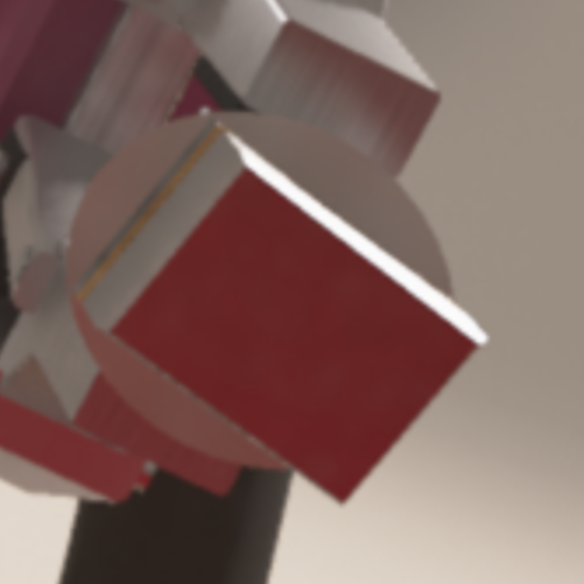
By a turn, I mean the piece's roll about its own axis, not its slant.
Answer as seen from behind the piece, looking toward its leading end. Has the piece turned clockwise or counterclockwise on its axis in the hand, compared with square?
Counterclockwise

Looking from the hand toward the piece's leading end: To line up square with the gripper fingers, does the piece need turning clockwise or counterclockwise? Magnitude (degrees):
Clockwise, 12°

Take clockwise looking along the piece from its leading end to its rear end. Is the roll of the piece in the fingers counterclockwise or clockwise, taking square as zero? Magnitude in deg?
Clockwise, 12°

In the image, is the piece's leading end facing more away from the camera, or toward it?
Toward
